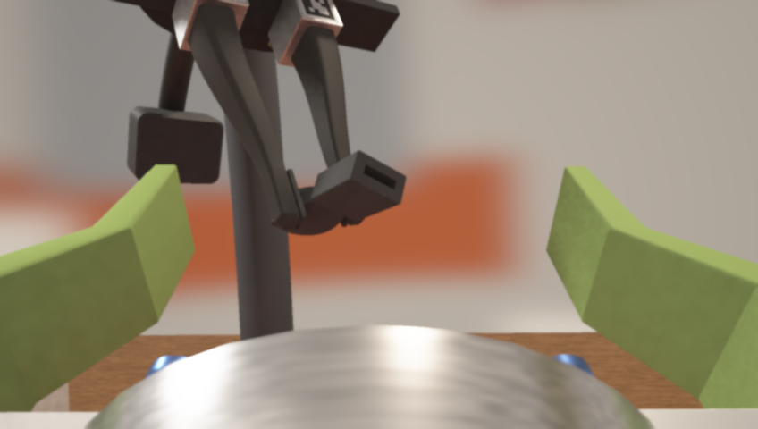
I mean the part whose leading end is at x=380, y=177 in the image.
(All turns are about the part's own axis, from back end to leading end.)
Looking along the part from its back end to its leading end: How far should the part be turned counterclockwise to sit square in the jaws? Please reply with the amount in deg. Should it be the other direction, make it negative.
-26
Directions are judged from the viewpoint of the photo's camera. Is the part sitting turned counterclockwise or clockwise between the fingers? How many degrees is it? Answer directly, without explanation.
26° clockwise
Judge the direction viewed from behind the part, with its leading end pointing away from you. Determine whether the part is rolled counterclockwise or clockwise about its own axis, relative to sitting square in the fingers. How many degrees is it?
26° counterclockwise
